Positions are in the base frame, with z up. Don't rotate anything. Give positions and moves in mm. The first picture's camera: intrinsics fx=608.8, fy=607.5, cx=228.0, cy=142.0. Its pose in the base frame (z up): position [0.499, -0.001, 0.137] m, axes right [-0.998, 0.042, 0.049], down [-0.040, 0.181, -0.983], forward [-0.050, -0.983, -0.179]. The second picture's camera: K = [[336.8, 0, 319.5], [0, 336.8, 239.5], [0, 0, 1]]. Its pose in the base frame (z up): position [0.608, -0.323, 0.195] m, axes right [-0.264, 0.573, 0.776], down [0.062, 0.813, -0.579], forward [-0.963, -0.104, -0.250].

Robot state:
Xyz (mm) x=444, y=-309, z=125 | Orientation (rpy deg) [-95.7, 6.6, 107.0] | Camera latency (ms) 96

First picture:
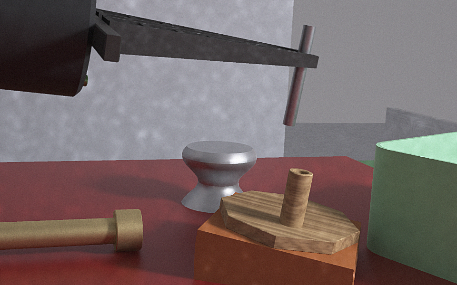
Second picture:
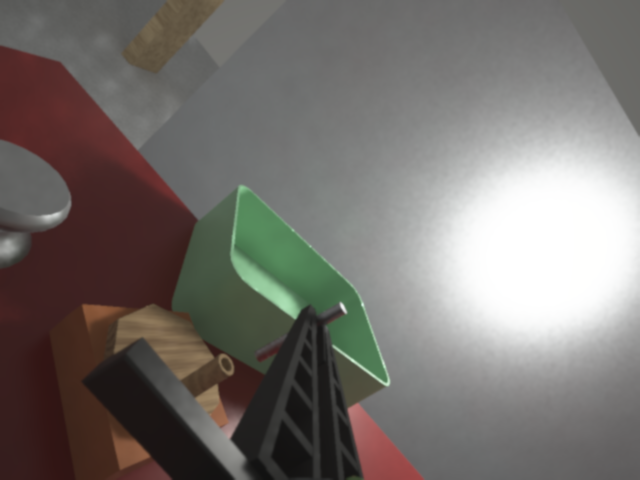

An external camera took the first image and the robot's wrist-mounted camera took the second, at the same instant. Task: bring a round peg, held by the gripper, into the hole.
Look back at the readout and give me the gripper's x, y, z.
x=444, y=-309, z=125

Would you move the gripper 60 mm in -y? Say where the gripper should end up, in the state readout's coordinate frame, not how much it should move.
x=444, y=-369, z=125
